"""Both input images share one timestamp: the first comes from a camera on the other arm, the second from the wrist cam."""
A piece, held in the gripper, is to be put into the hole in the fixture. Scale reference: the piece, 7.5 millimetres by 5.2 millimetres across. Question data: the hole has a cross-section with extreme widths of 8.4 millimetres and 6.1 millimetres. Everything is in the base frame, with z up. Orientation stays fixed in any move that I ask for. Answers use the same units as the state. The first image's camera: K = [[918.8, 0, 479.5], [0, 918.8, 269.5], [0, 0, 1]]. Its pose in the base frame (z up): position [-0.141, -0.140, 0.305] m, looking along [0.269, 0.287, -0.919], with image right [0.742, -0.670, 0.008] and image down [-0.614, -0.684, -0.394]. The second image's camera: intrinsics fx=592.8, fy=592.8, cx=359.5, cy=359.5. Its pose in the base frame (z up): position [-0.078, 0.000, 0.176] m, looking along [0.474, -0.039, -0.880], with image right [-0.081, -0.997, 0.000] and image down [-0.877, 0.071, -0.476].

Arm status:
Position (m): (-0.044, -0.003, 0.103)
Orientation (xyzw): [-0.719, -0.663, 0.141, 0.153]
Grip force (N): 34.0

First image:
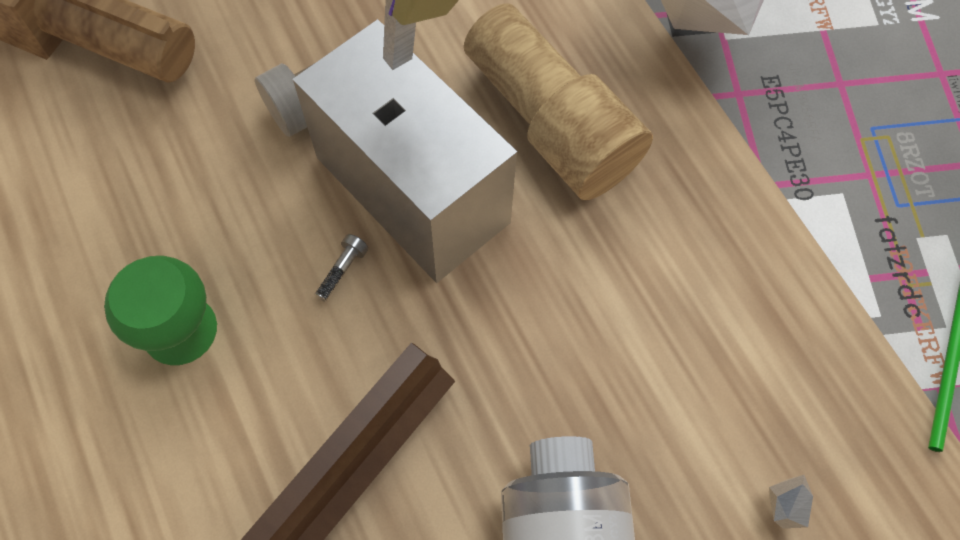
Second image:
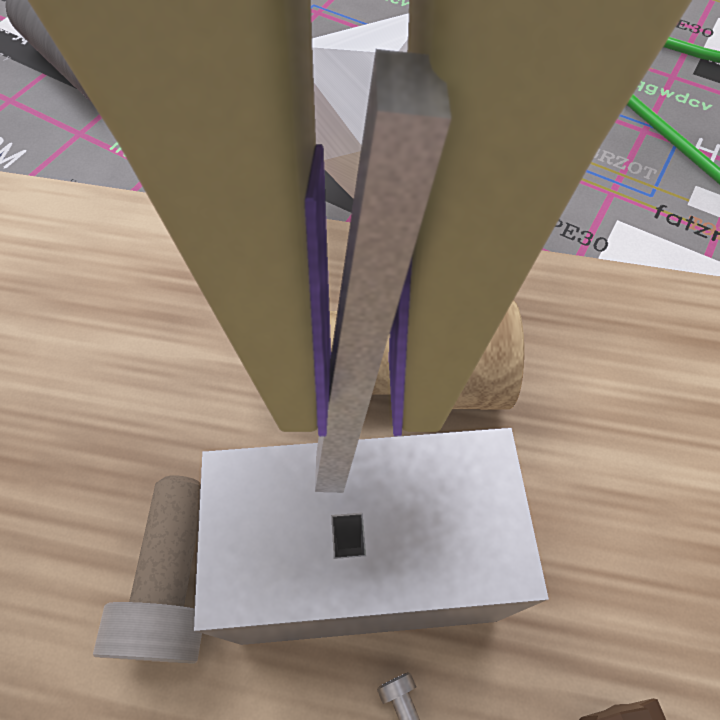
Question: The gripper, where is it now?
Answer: (-0.044, -0.003, 0.103)
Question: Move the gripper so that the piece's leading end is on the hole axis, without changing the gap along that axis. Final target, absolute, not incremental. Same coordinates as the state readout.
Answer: (-0.052, -0.006, 0.103)
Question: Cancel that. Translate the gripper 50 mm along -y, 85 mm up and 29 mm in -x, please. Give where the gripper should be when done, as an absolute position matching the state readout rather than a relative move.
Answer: (-0.073, -0.053, 0.188)
